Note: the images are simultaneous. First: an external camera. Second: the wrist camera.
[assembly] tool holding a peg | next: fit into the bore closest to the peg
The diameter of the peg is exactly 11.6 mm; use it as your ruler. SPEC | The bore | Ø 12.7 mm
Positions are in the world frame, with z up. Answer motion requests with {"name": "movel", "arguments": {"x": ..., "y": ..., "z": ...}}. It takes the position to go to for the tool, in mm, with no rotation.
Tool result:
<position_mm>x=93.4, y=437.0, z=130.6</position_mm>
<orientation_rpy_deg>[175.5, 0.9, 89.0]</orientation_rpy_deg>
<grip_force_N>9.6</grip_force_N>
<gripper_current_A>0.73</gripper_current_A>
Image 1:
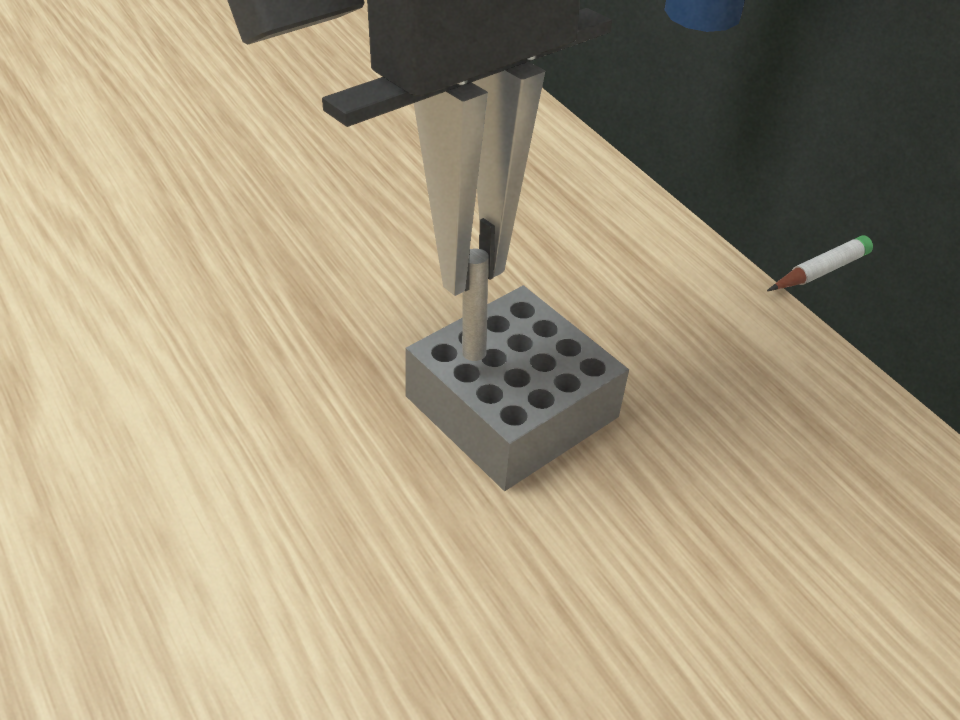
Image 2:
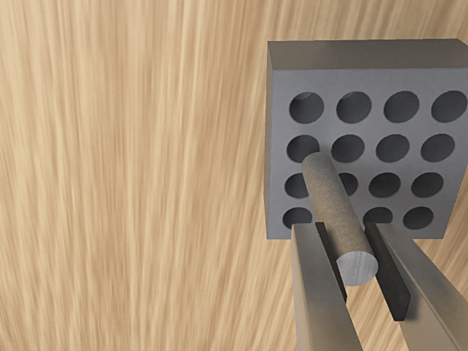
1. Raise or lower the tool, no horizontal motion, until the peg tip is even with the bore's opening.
{"name": "movel", "arguments": {"x": 93.4, "y": 437.0, "z": 119.0}}
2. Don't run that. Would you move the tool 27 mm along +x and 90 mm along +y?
{"name": "movel", "arguments": {"x": 120.4, "y": 527.0, "z": 130.6}}
